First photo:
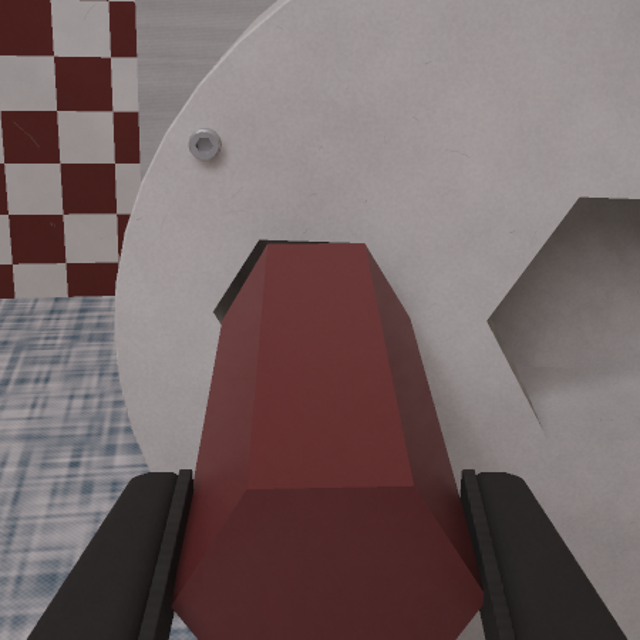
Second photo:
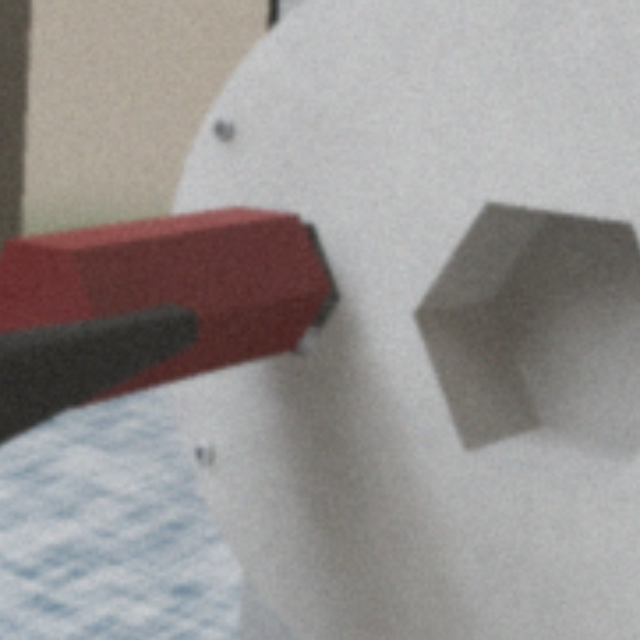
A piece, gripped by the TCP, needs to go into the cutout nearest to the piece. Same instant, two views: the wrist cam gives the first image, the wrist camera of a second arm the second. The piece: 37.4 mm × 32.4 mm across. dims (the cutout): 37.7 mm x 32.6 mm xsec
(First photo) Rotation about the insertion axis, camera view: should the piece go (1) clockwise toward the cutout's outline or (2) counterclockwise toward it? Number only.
1

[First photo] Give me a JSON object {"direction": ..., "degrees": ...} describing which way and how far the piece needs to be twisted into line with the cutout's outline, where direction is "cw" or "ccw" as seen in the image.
{"direction": "cw", "degrees": 2}

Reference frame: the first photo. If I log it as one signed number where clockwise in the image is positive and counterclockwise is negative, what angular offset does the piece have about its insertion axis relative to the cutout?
-2°

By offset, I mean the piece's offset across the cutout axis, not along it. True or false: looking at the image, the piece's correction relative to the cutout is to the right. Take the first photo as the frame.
False

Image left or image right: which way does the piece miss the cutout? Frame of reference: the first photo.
Image right

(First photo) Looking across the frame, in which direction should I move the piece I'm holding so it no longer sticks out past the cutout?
To the left.

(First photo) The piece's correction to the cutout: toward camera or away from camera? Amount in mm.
Away from camera, 3 mm.

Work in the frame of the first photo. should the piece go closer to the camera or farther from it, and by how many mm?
farther from the camera, 3 mm

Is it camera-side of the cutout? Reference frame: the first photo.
Yes.

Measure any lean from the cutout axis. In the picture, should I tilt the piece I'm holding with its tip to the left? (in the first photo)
No

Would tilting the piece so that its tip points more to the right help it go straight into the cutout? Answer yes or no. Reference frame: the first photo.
yes

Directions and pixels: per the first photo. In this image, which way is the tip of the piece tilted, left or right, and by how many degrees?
Left, 2 degrees
